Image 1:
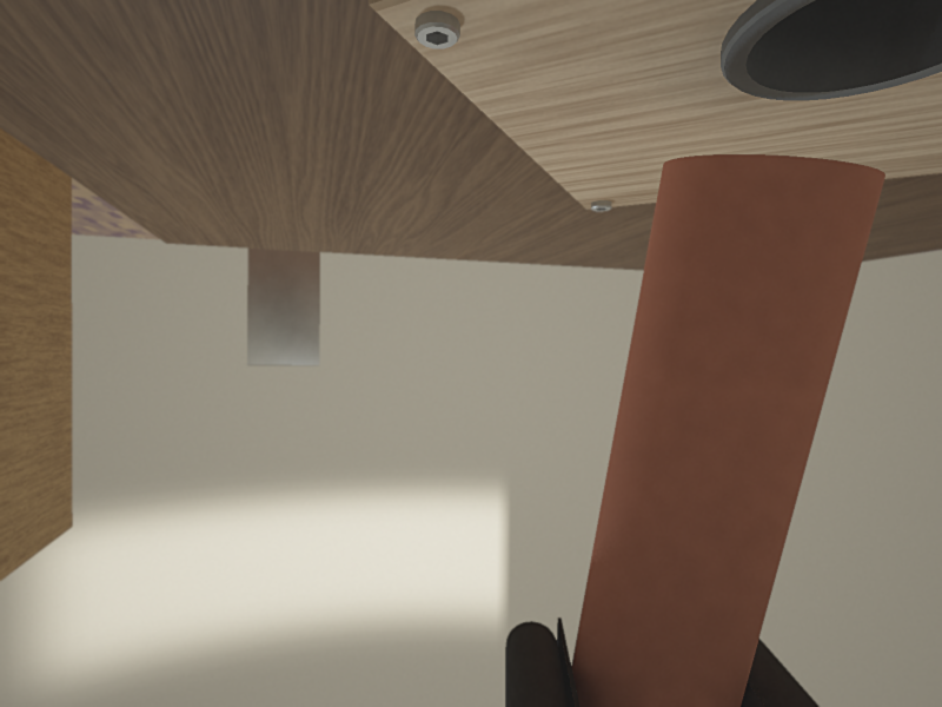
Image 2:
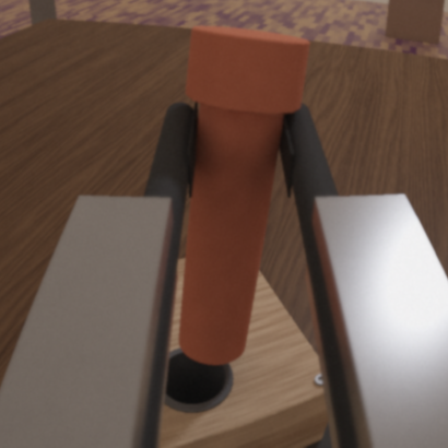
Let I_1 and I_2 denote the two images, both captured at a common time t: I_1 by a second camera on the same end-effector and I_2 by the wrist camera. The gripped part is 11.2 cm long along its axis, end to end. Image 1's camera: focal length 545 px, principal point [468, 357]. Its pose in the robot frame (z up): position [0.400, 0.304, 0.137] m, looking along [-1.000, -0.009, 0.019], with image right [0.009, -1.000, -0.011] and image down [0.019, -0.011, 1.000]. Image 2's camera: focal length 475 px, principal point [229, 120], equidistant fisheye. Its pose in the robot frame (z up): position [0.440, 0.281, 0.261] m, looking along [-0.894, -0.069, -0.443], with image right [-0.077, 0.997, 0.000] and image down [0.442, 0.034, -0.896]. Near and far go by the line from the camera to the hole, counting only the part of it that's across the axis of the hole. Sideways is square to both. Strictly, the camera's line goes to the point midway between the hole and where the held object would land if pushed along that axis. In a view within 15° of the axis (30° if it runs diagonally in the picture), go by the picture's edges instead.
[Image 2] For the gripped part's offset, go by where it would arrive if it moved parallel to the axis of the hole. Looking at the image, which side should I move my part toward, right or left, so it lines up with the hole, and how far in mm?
Left, 8.3 mm

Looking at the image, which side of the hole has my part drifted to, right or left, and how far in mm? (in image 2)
Right, 8.3 mm

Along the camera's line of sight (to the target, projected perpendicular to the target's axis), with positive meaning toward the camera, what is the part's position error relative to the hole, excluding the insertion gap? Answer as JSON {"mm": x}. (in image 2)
{"mm": -7.8}

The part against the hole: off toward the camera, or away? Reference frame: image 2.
away

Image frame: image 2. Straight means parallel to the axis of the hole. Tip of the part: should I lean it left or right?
Right.

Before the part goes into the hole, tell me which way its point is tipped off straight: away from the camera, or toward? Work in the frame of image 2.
Toward

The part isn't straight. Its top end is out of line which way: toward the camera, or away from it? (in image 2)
away

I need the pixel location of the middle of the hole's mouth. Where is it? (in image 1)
[873, 39]

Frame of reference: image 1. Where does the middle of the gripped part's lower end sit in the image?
[765, 171]

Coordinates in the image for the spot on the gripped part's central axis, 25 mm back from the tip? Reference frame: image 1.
[723, 359]

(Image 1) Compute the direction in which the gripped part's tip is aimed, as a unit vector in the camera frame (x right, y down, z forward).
[0.11, -0.97, -0.23]

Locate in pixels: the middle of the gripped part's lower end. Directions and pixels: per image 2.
[212, 341]

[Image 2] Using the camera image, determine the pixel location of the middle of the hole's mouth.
[192, 376]

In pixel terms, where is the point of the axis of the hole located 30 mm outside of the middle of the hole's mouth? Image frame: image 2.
[187, 329]

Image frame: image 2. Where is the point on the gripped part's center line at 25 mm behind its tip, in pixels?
[219, 289]

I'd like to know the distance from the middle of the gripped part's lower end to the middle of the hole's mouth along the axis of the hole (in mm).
11.8

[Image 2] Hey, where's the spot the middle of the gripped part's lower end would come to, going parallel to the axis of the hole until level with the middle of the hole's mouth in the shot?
[212, 359]

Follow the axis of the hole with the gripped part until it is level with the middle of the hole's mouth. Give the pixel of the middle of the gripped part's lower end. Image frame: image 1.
[767, 78]

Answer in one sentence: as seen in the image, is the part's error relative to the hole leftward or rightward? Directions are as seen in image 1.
Its error is leftward.

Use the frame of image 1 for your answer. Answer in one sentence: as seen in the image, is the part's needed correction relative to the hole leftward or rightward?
Its needed correction is rightward.

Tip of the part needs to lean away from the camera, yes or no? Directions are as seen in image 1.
Yes

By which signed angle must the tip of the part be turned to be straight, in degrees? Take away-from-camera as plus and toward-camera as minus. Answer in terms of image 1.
+7°
